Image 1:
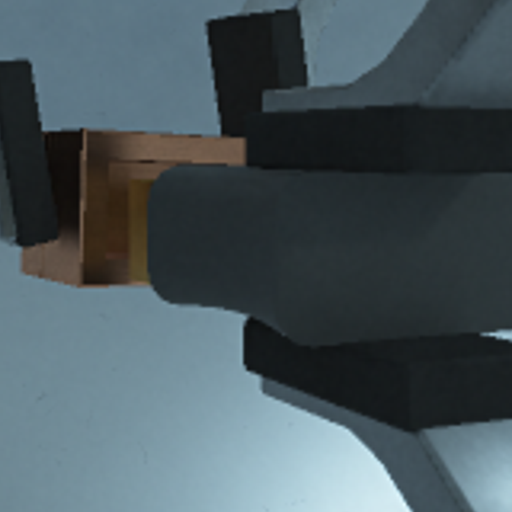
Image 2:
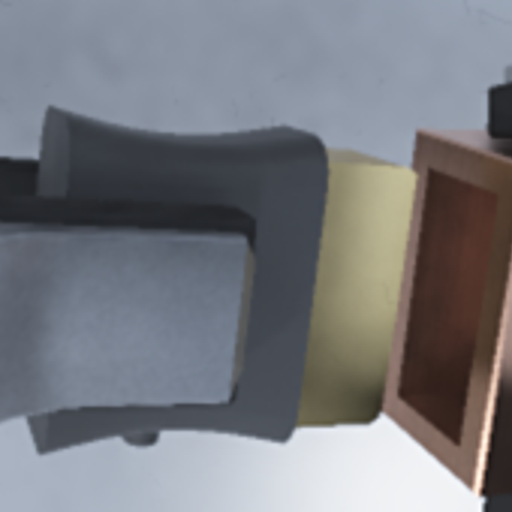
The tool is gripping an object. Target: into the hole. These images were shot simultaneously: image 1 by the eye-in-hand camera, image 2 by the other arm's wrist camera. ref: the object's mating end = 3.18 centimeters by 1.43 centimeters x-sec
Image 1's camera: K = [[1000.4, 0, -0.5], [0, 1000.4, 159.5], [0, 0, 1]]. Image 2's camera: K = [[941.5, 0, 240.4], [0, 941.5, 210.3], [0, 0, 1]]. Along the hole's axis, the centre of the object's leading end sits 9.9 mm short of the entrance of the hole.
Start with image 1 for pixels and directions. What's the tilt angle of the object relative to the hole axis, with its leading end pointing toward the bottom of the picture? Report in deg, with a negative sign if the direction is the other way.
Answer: -1.8

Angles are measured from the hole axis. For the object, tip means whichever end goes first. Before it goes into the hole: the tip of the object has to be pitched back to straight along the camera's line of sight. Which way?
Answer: Toward the lens

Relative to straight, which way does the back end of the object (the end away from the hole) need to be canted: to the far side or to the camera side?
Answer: Far side

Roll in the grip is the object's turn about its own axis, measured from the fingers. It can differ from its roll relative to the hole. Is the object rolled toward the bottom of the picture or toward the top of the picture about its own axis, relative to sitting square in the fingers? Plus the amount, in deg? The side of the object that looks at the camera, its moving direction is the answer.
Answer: 0.0°

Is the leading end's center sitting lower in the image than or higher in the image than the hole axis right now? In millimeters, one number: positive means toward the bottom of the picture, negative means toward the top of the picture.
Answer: 1.9

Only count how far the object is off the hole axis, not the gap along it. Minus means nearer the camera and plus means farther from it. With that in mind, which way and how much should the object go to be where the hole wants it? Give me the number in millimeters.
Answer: +2.5 mm

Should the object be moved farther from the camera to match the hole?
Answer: Yes
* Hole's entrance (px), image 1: (199, 210)
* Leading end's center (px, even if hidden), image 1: (220, 224)
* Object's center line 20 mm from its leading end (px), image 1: (301, 236)
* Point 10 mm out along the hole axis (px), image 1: (235, 213)
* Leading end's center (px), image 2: (371, 283)
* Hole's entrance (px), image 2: (443, 304)
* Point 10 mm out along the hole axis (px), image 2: (375, 307)
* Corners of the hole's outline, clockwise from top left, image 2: (428, 167), (499, 194), (459, 448), (396, 396)
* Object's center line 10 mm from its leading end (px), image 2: (299, 282)
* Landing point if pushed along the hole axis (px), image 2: (438, 280)
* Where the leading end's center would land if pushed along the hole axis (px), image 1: (184, 221)

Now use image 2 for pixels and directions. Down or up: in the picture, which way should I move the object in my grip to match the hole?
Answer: down

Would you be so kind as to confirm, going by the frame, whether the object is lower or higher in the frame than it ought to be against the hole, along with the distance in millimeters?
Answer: Higher, 3.1 mm
